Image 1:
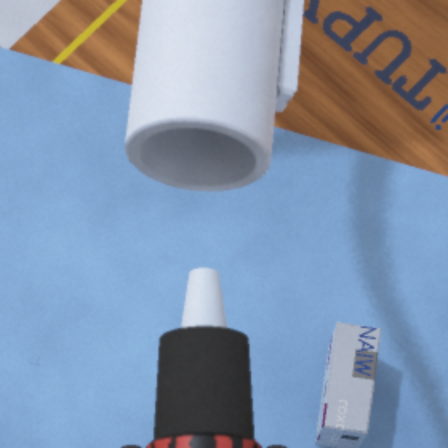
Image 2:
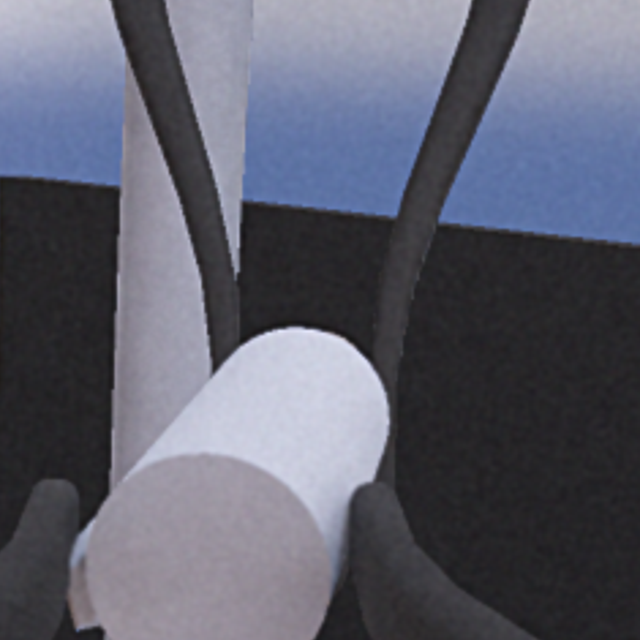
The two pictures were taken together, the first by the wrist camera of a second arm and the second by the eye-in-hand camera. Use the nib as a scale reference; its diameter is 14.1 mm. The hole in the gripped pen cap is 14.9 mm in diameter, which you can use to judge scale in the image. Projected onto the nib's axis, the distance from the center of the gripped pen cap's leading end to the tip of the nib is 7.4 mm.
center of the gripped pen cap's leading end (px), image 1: (197, 158)
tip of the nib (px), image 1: (204, 273)
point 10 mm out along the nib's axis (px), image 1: (204, 209)
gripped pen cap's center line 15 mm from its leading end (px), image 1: (208, 54)
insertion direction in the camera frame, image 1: [0.00, 0.97, -0.23]
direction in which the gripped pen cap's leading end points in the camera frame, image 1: [-0.09, 0.97, -0.25]
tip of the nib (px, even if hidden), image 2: (289, 586)
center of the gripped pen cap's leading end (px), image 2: (298, 417)
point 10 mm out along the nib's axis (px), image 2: (285, 615)
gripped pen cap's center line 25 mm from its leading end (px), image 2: (261, 479)
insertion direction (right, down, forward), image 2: [0.08, -0.24, 0.97]
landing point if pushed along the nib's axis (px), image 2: (300, 402)
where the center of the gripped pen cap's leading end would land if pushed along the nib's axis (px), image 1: (197, 212)
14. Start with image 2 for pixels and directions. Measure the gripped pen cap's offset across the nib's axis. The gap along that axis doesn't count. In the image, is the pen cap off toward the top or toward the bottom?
Top
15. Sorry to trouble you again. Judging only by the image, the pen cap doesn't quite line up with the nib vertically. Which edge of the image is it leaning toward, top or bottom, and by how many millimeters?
Top, 20.4 mm
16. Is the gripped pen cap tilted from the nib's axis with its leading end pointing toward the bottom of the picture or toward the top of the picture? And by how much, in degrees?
1° up
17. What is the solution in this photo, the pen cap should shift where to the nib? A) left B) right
A
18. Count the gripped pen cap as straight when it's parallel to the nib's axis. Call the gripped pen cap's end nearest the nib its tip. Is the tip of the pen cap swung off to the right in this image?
Yes.
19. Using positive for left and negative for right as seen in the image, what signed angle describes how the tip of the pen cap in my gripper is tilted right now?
-5°
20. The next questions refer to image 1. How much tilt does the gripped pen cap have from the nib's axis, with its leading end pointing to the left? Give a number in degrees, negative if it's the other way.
5
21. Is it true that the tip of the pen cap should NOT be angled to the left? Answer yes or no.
yes
